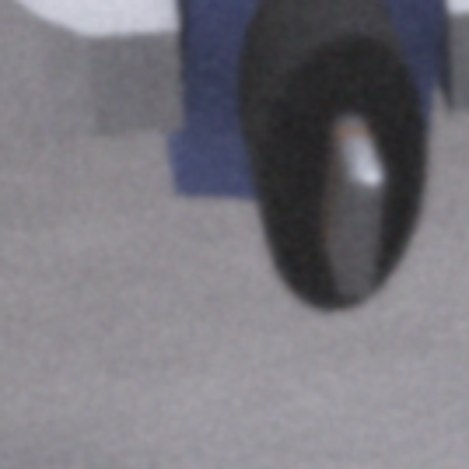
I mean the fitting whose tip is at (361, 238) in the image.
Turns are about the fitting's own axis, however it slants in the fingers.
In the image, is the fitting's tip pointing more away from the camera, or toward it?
toward
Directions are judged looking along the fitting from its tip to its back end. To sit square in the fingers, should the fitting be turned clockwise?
no
